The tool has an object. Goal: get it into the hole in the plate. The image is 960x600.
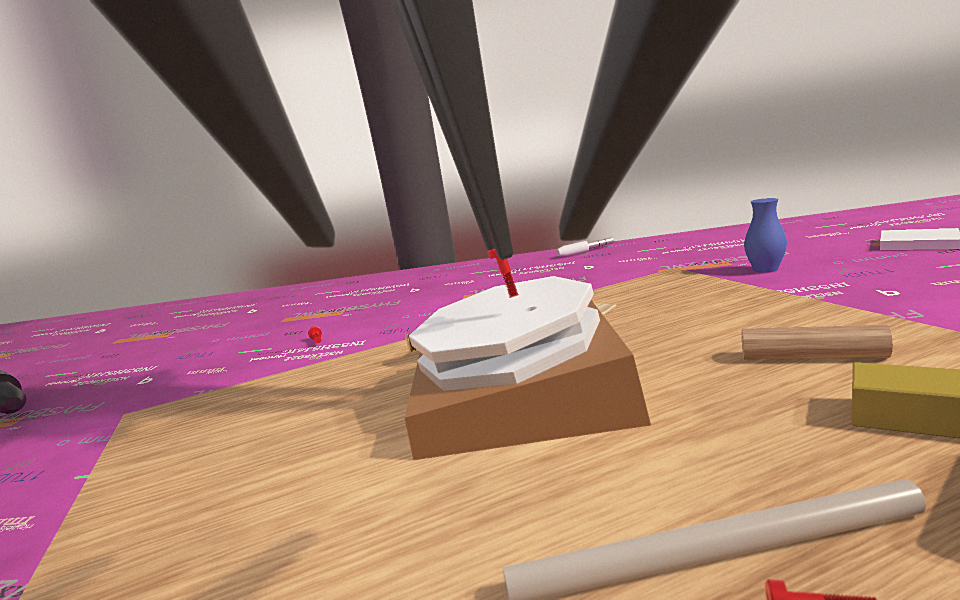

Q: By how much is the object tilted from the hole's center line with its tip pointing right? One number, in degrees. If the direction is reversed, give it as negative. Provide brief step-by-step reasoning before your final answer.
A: Tip at (514, 296)
10 mm back along its center line: (507, 274)
If it were straight, that would be at (508, 275)
The difference has a component of 1.1 px left
At about 2.29 px/mm, that's 1.1 / 2.29 = 0.5 mm
Its back end leans asin(0.5 / 10) = 3° that way, so its tip points right
Answer: 3

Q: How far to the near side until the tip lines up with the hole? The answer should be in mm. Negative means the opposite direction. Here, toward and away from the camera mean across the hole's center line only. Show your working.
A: Tip at (514, 296), hole at (530, 309)
Gap along the axis ≈ 7.4 mm
Pushed straight in, it lands at (518, 311)
Its miss has a component of 0.6 px to the far side
Scale that way ≈ 0.68 px/mm
Offset = 0.6 / 0.68 = 0.9 mm
Answer: 0.9

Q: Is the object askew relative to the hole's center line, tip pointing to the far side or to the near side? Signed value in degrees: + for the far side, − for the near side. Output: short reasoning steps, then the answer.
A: Tip at (514, 296)
10 mm back along its center line: (507, 274)
If it were straight, that would be at (508, 275)
The difference has a component of 1.1 px to the far side
At about 0.54 px/mm, that's 1.1 / 0.54 = 2.0 mm
Its back end leans asin(2.0 / 10) = 12° that way, so its tip points to the near side
Answer: -12

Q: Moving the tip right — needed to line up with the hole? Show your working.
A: Tip at (514, 296), hole at (530, 309)
Gap along the axis ≈ 7.4 mm
Pushed straight in, it lands at (518, 311)
Its miss has a component of 12.3 px left
Scale that way ≈ 2.26 px/mm
Offset = 12.3 / 2.26 = 5.4 mm
Answer: yes

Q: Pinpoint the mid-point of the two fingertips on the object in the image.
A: (500, 254)

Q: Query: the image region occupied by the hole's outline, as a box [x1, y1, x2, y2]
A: [524, 306, 536, 311]

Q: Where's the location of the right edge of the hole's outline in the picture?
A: (536, 307)

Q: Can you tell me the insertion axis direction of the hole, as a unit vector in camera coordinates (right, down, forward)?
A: [0.28, 0.92, 0.26]
